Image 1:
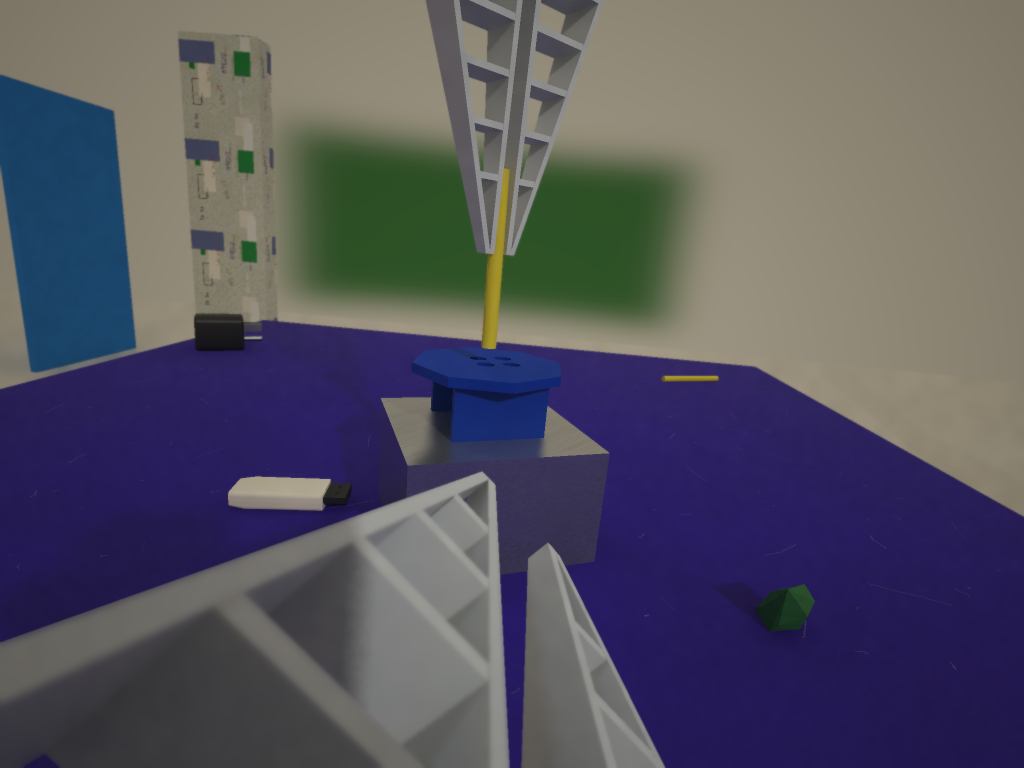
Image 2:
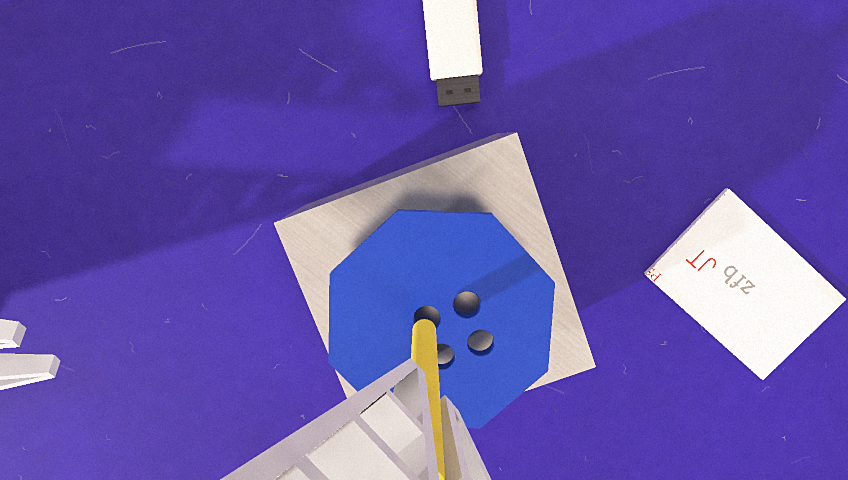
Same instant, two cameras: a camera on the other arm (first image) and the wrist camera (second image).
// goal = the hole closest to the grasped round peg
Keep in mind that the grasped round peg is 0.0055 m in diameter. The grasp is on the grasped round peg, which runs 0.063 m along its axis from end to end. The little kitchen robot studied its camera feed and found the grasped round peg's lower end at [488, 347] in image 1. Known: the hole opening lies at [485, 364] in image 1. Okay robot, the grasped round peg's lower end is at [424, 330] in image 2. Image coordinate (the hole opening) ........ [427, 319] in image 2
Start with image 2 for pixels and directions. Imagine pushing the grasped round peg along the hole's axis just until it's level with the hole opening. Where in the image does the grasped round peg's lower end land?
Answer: [424, 321]
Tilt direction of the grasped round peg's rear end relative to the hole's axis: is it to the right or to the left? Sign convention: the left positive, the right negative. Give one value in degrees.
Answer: 0
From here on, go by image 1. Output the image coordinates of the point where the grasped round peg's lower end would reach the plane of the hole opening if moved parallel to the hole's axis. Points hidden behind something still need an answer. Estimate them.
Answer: [487, 364]
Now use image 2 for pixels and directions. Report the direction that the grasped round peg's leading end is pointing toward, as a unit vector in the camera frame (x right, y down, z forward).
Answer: [0.00, -0.17, 0.99]
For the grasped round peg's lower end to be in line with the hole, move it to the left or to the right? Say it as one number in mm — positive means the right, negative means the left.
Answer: 0.7
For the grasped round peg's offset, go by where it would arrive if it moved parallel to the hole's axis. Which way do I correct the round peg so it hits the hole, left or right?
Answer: right
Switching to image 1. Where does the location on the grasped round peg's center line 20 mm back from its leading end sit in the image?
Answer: [492, 293]
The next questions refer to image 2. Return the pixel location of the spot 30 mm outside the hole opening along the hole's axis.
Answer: [427, 366]
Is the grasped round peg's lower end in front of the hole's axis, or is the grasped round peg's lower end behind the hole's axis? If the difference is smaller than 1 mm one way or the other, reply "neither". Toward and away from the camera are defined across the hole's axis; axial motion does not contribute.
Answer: neither
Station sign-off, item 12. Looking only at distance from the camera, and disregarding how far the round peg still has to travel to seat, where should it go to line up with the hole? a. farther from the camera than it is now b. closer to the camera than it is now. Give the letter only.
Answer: b
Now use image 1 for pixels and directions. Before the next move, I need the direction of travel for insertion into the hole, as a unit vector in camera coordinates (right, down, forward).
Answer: [-0.09, 0.96, 0.25]
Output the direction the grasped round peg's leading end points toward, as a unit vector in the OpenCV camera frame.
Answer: [-0.08, 0.96, 0.25]
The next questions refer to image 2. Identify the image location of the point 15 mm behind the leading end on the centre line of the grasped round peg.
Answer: [424, 353]
